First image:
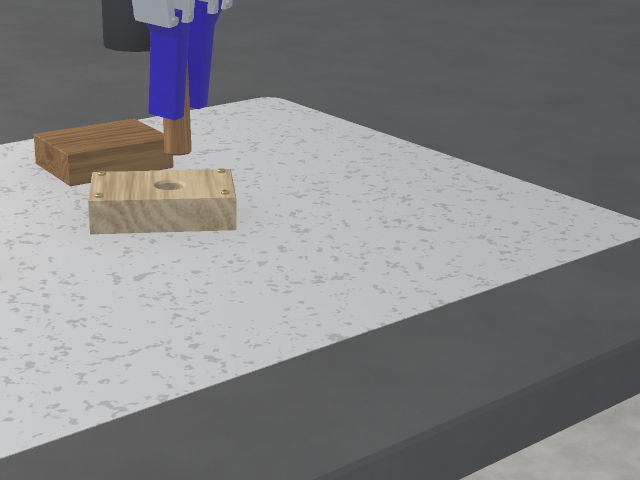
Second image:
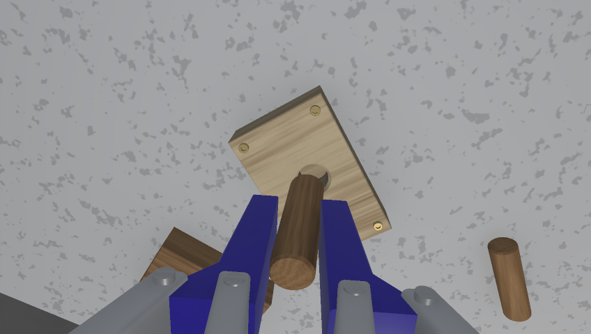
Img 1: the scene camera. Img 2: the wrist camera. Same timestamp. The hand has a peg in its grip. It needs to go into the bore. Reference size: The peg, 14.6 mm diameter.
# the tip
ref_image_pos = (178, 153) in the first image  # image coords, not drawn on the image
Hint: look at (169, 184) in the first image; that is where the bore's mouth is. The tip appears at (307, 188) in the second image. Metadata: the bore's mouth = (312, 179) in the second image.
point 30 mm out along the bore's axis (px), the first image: (168, 131)
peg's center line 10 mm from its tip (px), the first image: (177, 134)
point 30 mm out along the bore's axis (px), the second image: (312, 211)
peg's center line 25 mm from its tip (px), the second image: (300, 222)
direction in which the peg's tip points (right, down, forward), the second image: [0.12, -0.45, 0.88]
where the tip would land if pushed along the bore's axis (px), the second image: (307, 171)
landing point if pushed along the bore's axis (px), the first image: (179, 184)
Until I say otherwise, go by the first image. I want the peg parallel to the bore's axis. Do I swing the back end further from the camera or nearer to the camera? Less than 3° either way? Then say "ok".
nearer
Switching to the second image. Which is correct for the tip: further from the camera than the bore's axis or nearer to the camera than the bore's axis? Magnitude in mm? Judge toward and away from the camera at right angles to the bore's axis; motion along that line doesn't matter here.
4.2 mm nearer
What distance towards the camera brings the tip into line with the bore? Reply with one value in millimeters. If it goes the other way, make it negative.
-4.2
